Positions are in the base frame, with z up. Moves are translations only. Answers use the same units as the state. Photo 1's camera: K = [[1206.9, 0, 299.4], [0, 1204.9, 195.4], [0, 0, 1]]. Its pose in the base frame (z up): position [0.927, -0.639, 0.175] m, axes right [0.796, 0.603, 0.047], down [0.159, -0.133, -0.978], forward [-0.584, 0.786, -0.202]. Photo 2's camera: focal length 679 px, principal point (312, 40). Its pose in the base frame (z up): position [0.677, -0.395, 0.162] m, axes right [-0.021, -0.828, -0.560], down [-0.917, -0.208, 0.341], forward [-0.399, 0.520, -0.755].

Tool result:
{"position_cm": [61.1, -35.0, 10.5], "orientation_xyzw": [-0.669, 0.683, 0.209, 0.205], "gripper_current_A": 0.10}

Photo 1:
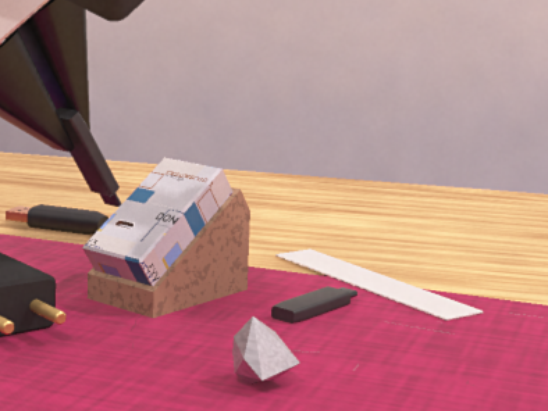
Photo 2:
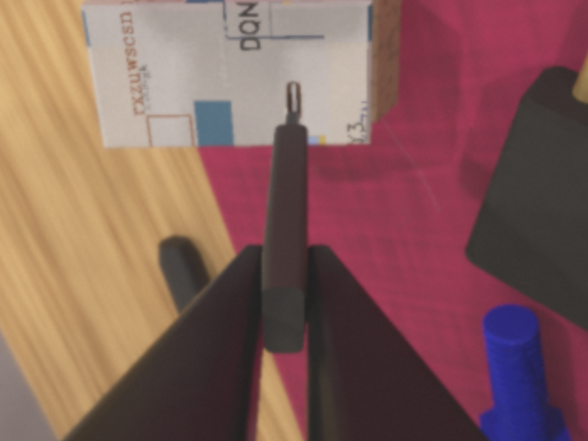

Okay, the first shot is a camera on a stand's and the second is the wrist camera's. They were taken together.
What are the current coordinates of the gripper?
[61.1, -35.0, 10.5]
